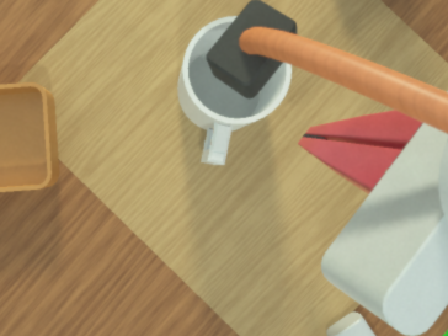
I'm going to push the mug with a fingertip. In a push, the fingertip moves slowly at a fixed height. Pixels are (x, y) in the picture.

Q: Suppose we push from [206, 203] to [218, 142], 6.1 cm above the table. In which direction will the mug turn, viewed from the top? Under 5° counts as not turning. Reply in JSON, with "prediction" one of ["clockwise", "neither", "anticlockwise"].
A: {"prediction": "neither"}
